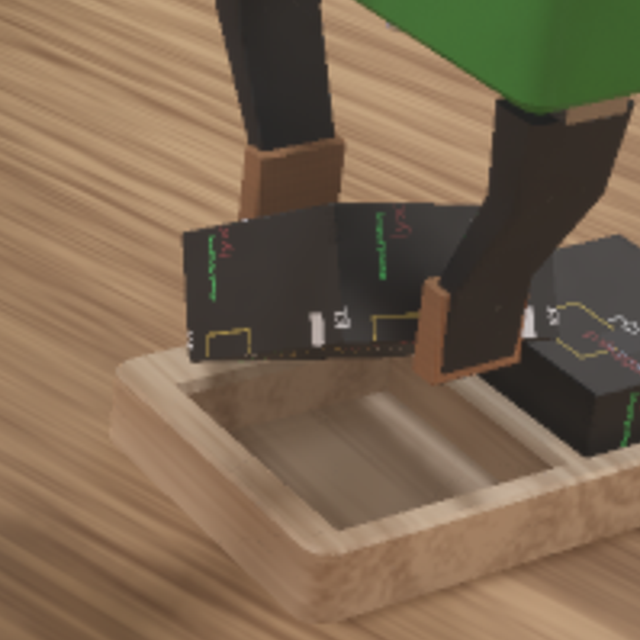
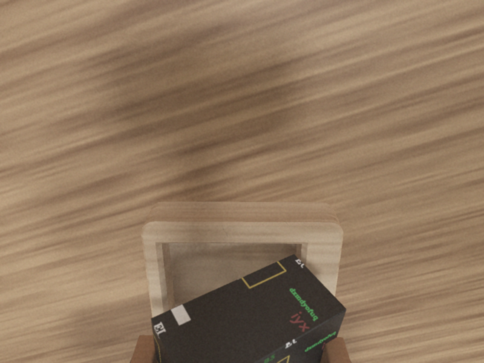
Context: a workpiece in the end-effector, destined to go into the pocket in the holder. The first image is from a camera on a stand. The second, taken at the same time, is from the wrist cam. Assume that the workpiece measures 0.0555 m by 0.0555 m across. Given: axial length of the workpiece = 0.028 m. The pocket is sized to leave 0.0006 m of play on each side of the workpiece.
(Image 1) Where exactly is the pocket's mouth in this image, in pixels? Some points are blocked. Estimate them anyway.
(369, 423)

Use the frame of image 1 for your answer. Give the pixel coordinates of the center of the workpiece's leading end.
(371, 351)

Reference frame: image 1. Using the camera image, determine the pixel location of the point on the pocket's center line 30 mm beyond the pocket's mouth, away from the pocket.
(386, 300)

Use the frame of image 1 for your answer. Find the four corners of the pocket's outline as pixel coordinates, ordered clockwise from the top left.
(186, 386), (395, 334), (556, 461), (339, 524)

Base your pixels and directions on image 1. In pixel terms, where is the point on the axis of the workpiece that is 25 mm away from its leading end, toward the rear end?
(363, 232)

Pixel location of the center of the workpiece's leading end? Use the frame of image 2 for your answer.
(226, 330)

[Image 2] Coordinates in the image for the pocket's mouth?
(232, 300)

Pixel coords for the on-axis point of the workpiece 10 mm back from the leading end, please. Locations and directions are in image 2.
(240, 351)

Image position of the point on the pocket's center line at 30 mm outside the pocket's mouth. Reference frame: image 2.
(229, 360)

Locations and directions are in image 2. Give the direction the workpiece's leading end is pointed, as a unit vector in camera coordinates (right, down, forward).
[-0.53, -0.52, 0.68]

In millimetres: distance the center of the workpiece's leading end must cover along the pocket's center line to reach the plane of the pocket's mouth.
20 mm

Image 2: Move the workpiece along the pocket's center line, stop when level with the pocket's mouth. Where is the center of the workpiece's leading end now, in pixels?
(228, 294)

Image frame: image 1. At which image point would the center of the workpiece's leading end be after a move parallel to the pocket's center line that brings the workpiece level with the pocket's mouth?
(360, 430)

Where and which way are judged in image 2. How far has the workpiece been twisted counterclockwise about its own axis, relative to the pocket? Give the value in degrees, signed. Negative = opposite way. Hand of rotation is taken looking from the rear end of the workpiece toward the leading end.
0

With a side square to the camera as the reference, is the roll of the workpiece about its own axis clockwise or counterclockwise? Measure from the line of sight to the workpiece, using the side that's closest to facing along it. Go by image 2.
Clockwise

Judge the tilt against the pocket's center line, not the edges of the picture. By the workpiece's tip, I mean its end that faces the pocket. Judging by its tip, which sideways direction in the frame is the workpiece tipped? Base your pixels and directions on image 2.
Left

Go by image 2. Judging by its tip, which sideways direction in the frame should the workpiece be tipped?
Right

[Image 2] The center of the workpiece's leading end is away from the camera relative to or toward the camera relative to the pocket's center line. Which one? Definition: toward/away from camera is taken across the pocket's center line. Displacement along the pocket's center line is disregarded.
Toward

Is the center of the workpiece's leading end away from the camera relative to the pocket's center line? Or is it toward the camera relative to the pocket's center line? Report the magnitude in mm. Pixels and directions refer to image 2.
Toward, 3 mm

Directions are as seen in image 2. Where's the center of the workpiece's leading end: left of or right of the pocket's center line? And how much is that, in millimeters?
Left, 2 mm

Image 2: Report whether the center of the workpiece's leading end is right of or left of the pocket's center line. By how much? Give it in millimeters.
Left, 2 mm

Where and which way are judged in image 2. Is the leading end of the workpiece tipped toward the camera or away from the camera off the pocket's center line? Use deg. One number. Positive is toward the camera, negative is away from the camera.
10

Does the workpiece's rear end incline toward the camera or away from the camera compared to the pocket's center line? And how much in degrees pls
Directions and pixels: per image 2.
Away, 10°

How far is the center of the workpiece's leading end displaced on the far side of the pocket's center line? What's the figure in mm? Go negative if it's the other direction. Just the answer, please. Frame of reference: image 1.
-4

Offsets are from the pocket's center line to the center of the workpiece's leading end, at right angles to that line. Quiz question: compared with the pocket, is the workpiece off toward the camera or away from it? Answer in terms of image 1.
Toward it
